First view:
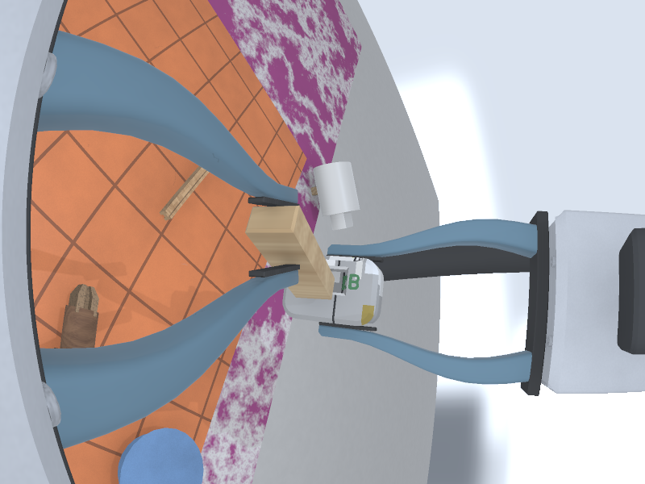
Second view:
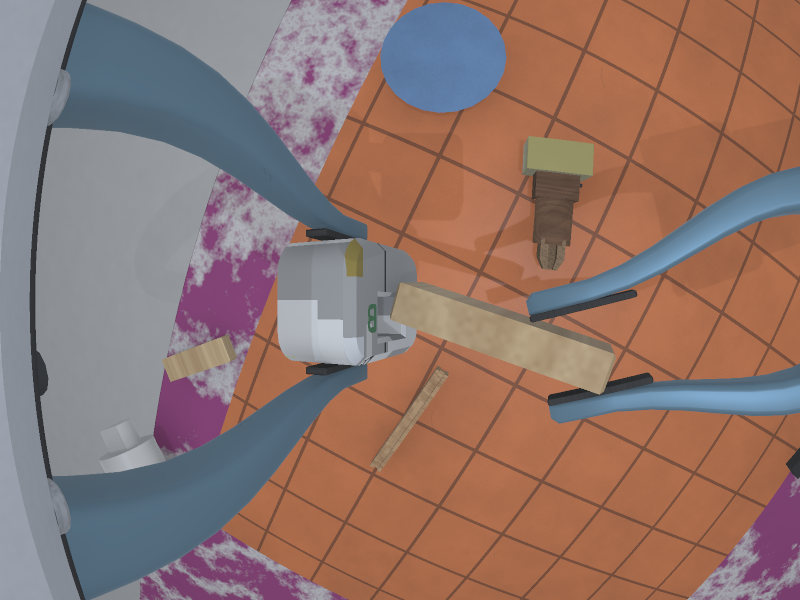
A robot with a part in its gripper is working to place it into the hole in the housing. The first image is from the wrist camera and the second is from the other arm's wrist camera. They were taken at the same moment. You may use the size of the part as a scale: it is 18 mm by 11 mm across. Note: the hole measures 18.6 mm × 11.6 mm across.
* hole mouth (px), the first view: [326, 279]
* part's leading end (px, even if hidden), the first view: [315, 288]
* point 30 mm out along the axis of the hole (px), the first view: [306, 271]
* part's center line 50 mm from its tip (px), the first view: [282, 235]
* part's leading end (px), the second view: [405, 299]
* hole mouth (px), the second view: [393, 316]
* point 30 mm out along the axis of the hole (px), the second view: [495, 317]
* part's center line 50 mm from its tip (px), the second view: [567, 354]
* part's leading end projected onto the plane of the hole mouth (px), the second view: [398, 299]
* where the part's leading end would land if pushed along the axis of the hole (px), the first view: [317, 289]
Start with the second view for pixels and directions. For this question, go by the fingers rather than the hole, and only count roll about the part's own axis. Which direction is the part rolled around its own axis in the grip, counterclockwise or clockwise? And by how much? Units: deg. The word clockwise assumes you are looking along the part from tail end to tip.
clockwise, 1°
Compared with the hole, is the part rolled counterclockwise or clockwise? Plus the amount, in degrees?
counterclockwise, 3°
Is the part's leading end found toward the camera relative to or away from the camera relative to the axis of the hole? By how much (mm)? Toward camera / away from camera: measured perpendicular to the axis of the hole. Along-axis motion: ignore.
away, 4.1 mm
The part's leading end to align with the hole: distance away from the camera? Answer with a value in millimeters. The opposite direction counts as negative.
-4.1
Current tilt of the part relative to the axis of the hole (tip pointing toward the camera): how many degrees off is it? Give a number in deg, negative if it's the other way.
-1
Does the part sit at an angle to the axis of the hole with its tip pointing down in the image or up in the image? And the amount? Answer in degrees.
up, 18°
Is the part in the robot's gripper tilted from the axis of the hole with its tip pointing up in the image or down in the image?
up
